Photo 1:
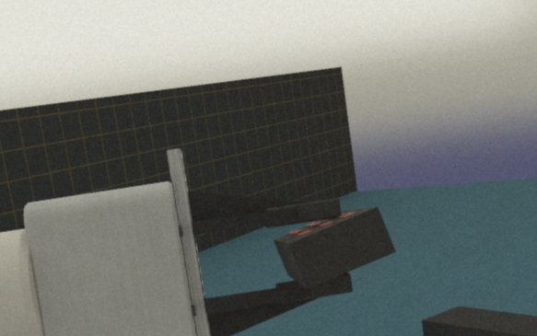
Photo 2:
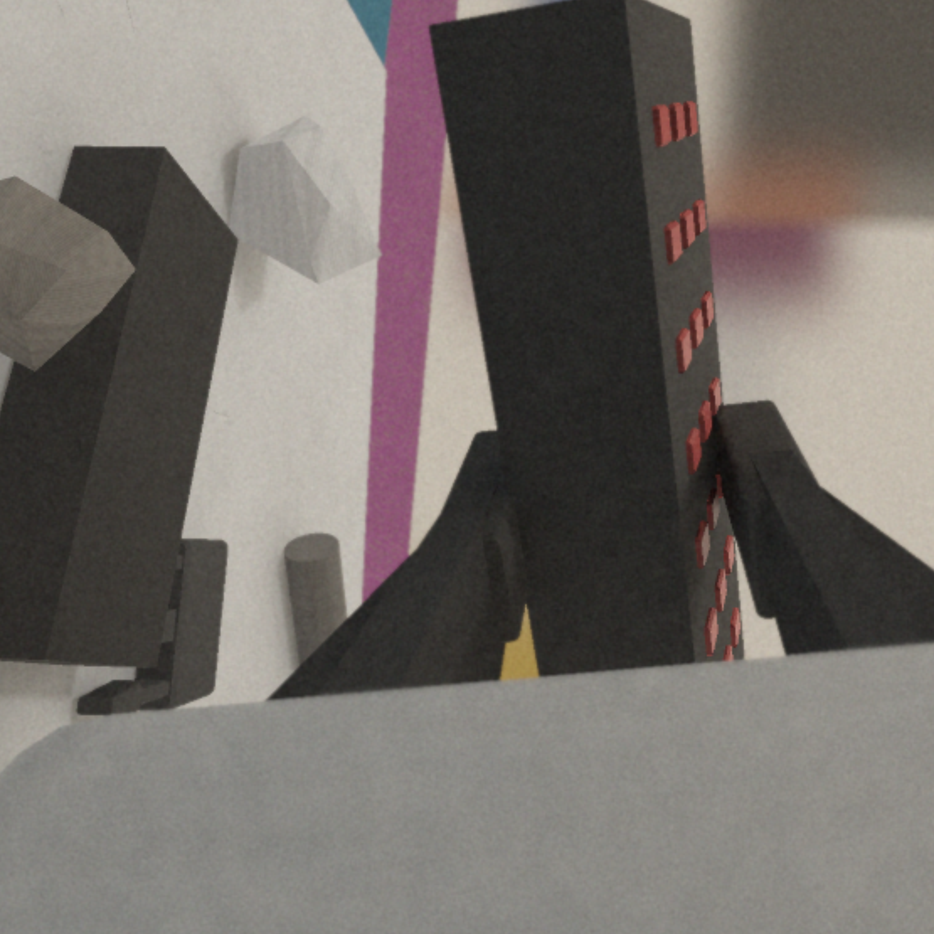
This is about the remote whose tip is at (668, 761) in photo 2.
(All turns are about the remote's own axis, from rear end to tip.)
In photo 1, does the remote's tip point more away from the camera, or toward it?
toward
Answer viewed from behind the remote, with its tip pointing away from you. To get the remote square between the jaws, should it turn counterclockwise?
yes
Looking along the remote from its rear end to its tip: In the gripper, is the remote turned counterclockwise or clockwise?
clockwise
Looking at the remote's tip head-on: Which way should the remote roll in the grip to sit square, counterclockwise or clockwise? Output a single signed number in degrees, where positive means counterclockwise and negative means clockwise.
-13.7
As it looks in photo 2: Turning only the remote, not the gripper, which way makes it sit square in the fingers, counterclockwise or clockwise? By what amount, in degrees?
13.7° counterclockwise
